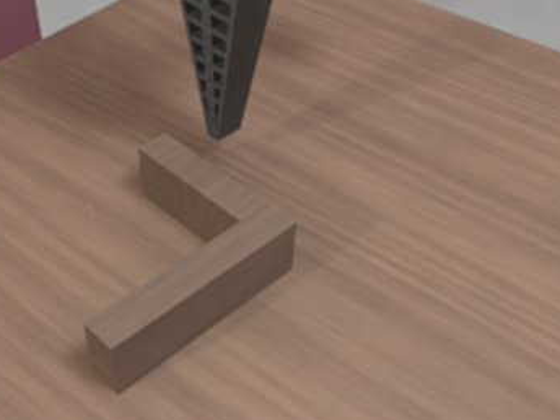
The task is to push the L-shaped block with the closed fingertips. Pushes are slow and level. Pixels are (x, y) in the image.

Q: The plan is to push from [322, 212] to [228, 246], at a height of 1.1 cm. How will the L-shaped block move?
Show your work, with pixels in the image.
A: In the image, it goes mostly left.
The center of mass is at [199, 251]. Projected to the push's height, it's at [199, 258].
The push's line passes through the center of mass.
Pushing left, through the center of mass, slides it with almost no turn.
Answer: It slides along with almost no turn.
